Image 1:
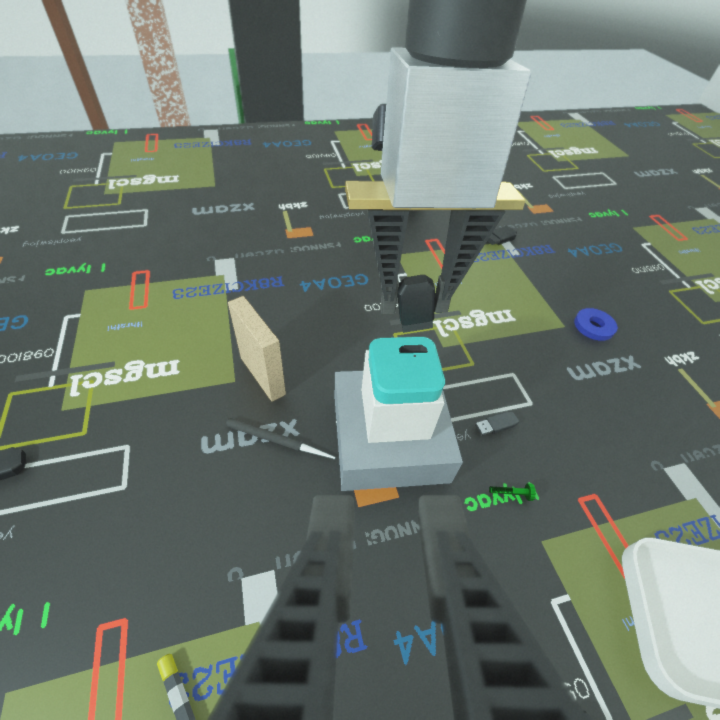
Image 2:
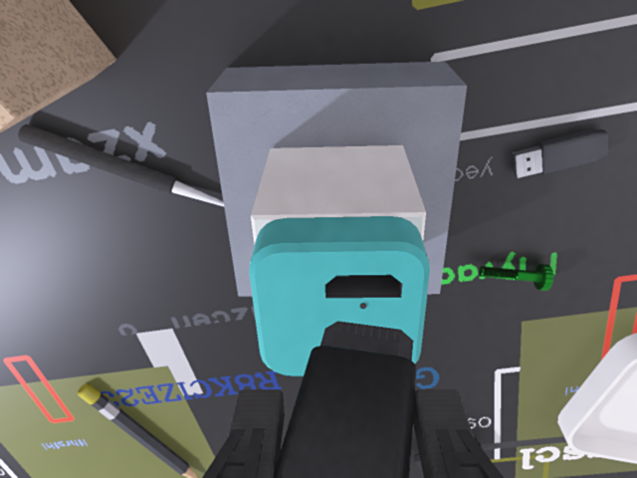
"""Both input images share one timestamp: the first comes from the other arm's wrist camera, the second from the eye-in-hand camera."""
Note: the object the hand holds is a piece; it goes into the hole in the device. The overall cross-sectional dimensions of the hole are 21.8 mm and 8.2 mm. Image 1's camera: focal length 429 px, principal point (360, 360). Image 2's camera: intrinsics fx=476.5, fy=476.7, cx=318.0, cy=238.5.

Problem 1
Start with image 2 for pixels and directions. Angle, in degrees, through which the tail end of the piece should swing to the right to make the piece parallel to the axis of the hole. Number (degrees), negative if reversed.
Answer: 12
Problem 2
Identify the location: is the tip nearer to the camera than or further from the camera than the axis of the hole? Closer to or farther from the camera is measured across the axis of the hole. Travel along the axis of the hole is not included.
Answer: nearer
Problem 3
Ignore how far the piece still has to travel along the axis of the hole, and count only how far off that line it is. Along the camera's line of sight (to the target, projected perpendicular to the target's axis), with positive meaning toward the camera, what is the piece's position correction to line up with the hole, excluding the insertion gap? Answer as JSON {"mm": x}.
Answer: {"mm": -2.2}
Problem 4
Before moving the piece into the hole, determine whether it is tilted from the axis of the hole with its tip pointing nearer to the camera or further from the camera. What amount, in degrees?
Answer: nearer, 2 degrees
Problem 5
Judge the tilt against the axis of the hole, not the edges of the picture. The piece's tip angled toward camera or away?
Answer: toward
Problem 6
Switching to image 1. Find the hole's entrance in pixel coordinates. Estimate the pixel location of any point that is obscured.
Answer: (413, 349)
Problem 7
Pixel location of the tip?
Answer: (417, 326)
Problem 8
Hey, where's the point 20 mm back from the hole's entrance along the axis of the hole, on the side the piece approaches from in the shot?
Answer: (417, 330)
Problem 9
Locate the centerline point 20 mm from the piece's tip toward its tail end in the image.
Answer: (416, 307)
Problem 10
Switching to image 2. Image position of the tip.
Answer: (368, 335)
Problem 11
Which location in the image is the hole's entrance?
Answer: (363, 286)
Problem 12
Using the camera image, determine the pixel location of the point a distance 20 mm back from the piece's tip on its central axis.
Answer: (355, 405)
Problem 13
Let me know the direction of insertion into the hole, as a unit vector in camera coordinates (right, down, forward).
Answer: [0.02, -0.53, 0.85]
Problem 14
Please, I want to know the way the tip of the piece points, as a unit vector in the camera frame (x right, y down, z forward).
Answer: [0.22, -0.57, 0.80]
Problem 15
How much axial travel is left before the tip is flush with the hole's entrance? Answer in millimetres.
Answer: 22.0 mm
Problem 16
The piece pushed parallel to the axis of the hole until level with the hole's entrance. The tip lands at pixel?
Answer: (363, 280)
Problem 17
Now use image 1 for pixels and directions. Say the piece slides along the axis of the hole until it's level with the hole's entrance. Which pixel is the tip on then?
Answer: (412, 346)
